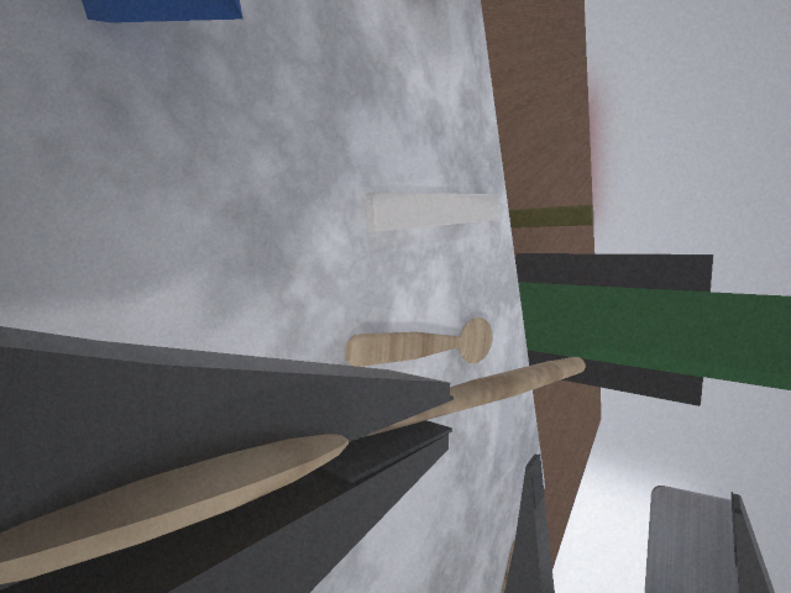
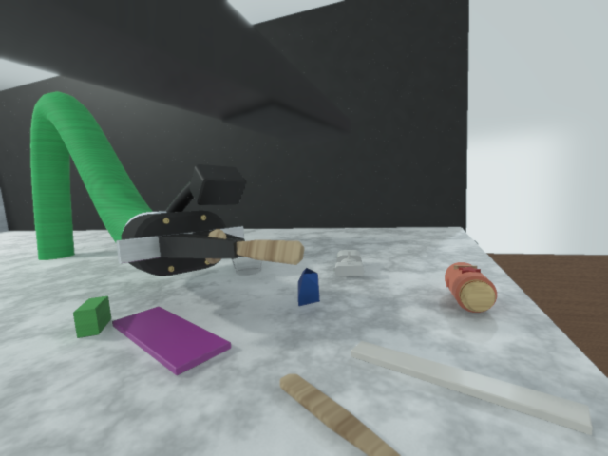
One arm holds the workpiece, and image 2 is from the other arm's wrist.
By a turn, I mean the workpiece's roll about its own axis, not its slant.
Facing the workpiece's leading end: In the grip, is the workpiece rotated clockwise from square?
yes
